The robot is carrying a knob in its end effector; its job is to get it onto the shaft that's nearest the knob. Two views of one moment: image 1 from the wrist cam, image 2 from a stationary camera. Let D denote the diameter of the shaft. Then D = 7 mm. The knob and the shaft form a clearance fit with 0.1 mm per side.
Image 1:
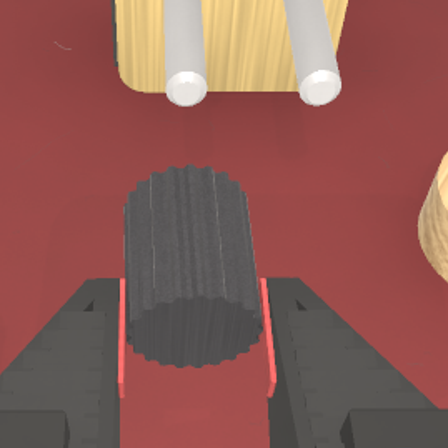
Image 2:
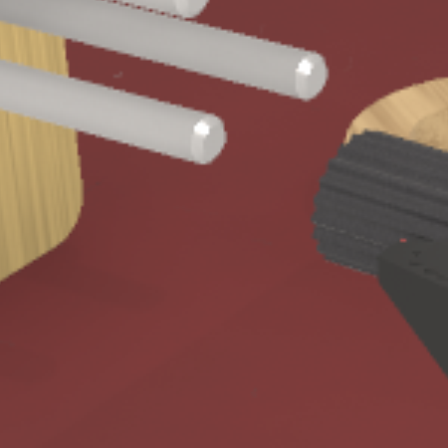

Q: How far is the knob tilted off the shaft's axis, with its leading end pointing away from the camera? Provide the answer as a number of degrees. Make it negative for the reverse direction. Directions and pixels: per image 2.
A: -3

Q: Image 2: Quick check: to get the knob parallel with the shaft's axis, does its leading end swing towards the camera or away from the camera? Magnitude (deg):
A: away, 3°

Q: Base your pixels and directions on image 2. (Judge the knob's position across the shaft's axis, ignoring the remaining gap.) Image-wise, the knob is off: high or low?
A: Low

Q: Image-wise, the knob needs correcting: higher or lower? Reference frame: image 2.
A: Higher

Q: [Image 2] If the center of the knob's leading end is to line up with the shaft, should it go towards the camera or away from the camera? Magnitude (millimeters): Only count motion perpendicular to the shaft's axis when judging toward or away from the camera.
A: towards, 1 mm
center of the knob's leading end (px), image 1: (185, 208)
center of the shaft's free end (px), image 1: (186, 93)
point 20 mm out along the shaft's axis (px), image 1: (190, 176)
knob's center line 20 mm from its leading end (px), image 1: (193, 317)
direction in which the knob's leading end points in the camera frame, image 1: [-0.03, -0.86, 0.50]
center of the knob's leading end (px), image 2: (353, 195)
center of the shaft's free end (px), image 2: (214, 141)
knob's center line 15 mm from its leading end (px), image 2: (444, 224)
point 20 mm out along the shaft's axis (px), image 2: (328, 172)
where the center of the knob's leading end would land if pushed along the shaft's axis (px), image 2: (211, 157)
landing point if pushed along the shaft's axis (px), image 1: (181, 104)

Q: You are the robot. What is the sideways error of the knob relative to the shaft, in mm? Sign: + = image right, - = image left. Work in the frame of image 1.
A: -1 mm

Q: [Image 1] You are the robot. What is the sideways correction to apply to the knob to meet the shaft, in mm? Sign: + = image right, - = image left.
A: +1 mm
